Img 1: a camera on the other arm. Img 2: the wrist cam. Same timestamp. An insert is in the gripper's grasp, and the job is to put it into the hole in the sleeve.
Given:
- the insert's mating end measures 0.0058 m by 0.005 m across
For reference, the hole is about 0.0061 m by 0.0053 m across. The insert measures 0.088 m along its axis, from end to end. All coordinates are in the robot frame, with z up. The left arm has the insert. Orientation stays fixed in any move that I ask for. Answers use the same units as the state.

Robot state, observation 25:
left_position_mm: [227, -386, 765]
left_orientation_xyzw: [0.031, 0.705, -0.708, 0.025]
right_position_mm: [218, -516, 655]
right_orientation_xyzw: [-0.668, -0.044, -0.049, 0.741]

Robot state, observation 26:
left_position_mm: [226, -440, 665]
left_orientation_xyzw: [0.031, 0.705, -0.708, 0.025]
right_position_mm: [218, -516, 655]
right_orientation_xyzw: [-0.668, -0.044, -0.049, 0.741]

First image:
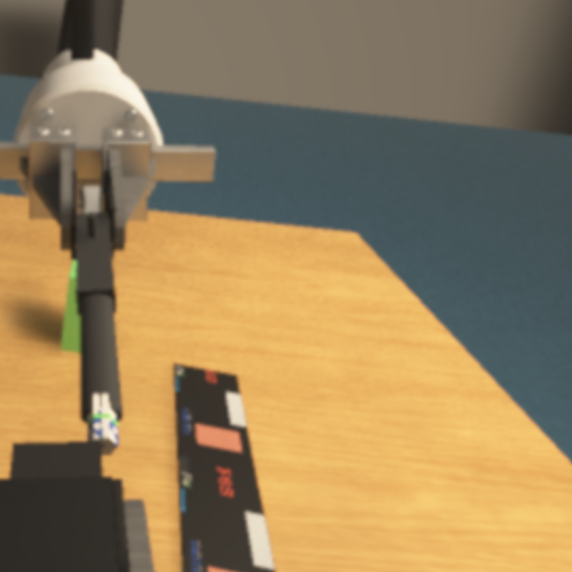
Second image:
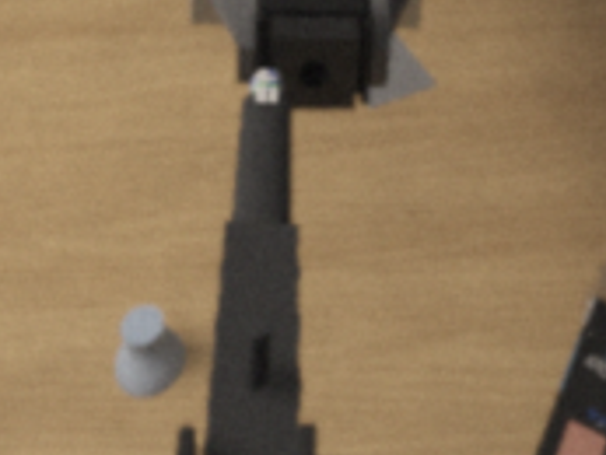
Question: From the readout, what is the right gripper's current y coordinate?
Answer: -516 mm
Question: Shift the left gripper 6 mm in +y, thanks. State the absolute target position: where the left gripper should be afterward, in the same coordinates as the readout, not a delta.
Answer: [226, -434, 665]
